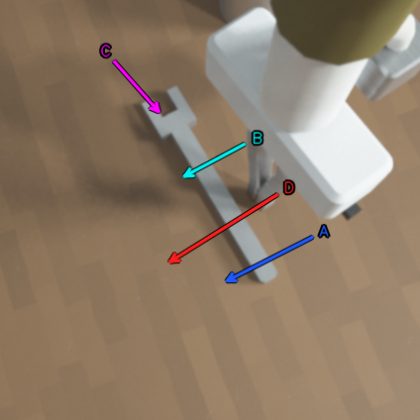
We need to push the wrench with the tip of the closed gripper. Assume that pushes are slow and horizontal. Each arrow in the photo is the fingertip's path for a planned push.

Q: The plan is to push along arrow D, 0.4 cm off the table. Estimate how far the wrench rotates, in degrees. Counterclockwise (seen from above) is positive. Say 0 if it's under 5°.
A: -41
